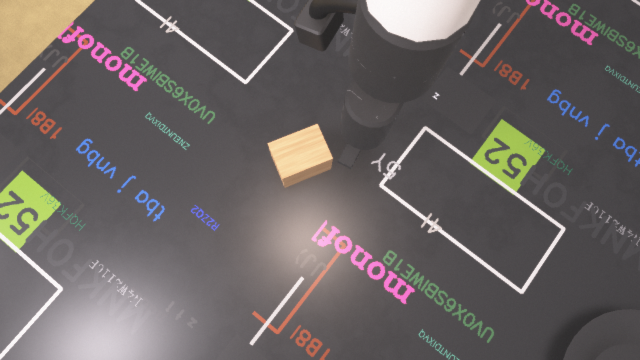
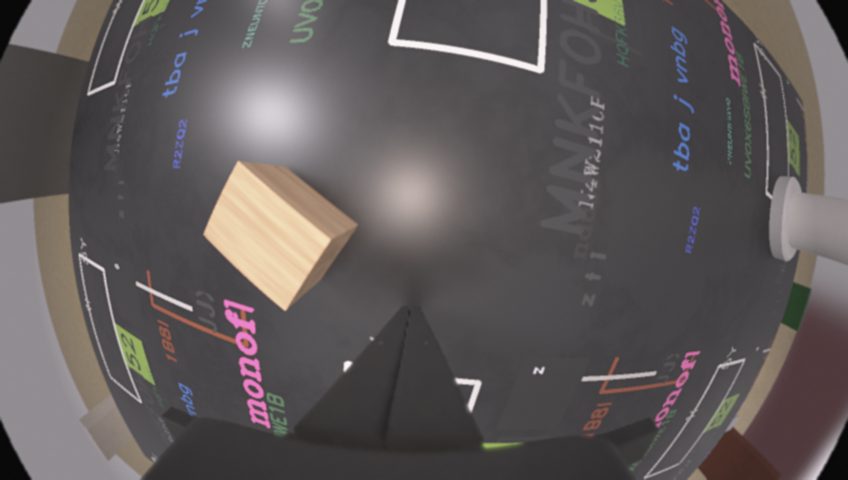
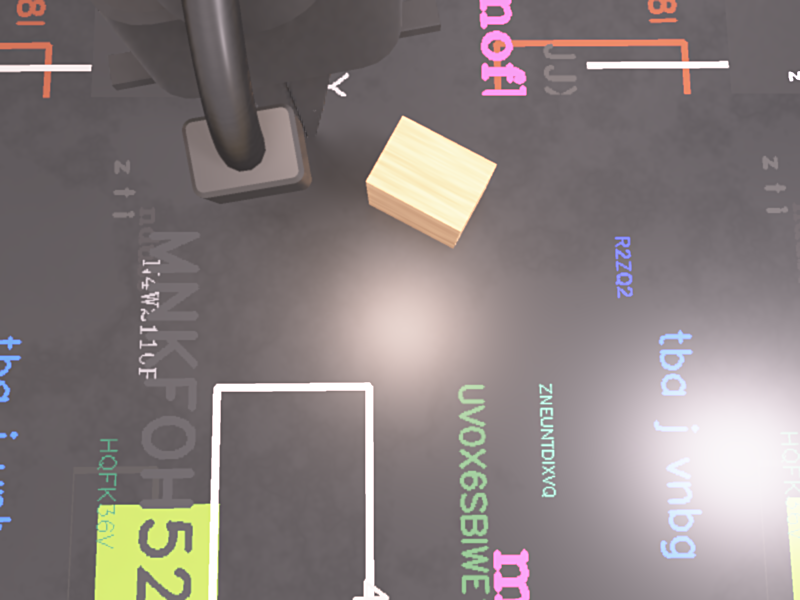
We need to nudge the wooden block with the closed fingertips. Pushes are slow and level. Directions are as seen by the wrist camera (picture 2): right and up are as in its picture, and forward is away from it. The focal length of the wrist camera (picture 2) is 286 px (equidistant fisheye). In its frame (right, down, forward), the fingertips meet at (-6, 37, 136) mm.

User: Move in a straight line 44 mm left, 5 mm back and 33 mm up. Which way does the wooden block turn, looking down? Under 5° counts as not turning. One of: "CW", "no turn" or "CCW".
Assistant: no turn
